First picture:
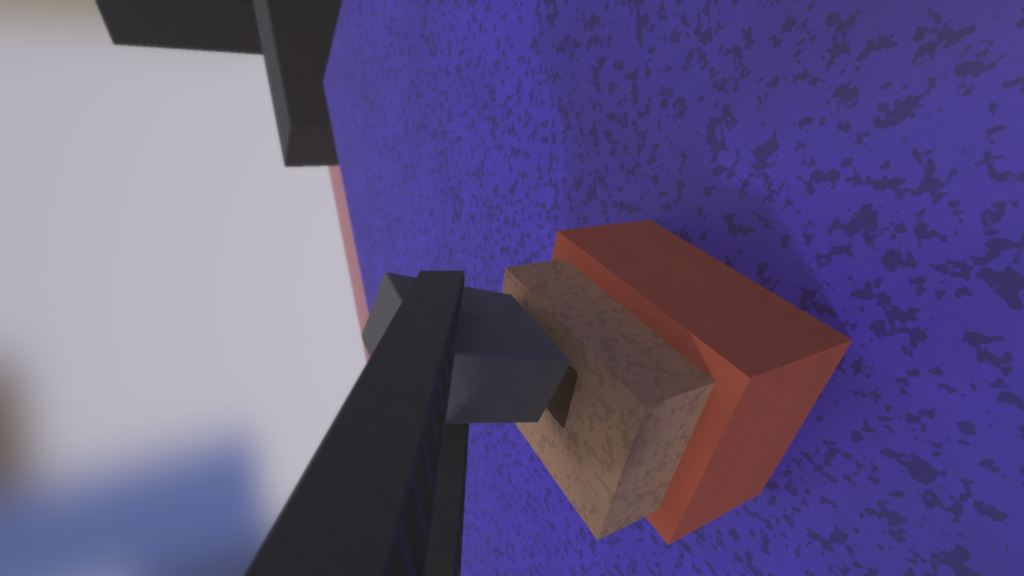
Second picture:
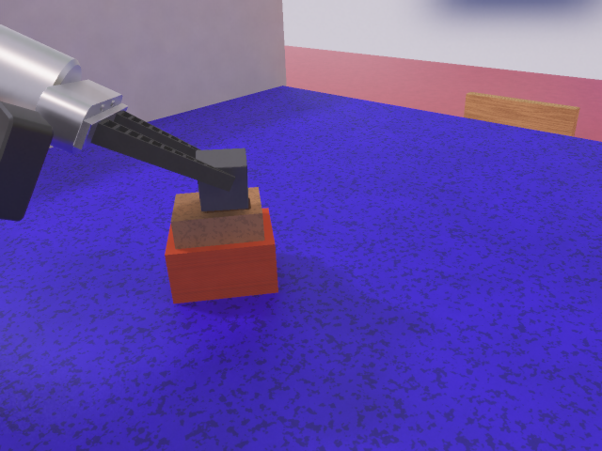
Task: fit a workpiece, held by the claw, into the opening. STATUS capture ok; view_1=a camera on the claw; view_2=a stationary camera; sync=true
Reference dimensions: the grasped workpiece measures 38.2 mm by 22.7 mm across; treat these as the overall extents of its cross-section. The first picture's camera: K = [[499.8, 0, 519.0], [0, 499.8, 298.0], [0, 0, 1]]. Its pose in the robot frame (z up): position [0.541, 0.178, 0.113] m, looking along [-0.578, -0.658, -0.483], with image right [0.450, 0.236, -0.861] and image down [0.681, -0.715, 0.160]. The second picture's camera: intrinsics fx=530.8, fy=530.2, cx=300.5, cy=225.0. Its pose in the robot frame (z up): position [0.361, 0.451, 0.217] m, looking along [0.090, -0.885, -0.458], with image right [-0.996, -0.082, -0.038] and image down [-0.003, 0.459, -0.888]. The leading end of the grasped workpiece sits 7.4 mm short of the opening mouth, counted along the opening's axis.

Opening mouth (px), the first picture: [537, 363]
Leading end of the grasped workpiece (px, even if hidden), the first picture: [523, 354]
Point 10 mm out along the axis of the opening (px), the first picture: [511, 370]
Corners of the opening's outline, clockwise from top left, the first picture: [514, 303], [578, 373], [563, 429], [505, 356]
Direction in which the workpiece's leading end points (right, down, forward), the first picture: [0.79, 0.14, 0.60]
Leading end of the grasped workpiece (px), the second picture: [224, 200]
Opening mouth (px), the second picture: [227, 205]
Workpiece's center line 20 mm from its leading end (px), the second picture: [223, 182]
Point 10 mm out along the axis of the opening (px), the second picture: [226, 194]
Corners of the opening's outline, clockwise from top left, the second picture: [204, 201], [249, 197], [251, 209], [203, 213]
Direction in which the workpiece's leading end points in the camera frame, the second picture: [-0.04, 0.70, 0.71]
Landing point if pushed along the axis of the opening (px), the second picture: [225, 208]
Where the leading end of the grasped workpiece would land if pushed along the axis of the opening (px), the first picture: [543, 349]
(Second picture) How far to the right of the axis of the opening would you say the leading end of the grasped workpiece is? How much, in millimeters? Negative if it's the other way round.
-1.6
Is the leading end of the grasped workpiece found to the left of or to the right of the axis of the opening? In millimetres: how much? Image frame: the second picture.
1.6 mm left
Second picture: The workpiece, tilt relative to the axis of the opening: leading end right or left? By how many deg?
1° left
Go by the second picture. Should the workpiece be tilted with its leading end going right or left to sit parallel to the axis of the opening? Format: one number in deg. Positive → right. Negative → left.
1
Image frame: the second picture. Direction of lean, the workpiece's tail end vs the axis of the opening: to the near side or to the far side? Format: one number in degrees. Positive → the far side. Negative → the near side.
-19
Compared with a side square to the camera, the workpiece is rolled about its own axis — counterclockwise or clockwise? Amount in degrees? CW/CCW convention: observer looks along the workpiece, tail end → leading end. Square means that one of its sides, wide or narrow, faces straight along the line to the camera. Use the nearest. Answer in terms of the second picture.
1° clockwise
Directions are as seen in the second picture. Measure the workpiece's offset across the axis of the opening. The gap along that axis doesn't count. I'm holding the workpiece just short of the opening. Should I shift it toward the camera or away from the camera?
I should shift it away from the camera.
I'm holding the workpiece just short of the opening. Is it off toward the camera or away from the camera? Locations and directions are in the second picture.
It's off toward the camera.
